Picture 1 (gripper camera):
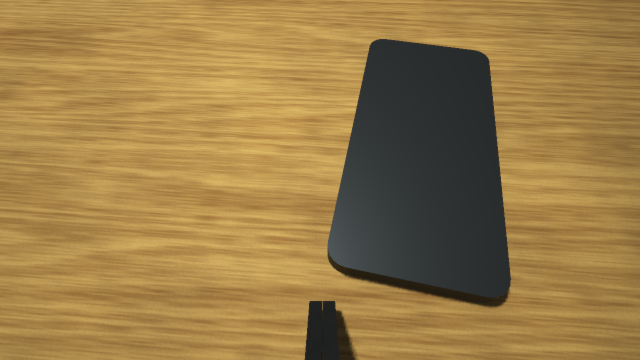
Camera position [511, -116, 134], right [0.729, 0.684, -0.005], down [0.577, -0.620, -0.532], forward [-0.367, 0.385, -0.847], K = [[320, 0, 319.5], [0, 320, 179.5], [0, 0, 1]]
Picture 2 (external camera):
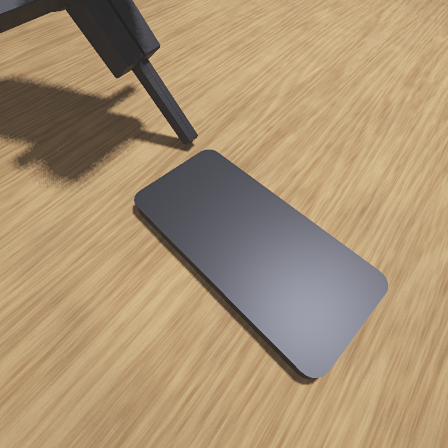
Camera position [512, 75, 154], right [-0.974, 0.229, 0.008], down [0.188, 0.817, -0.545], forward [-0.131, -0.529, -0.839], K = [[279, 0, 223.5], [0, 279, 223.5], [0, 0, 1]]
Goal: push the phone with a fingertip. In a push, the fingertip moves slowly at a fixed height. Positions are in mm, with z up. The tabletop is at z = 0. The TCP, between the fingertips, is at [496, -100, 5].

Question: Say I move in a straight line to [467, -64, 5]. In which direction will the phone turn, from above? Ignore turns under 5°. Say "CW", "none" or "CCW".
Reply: CW

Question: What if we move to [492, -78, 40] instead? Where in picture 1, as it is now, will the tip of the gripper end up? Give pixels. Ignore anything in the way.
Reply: [361, 228]
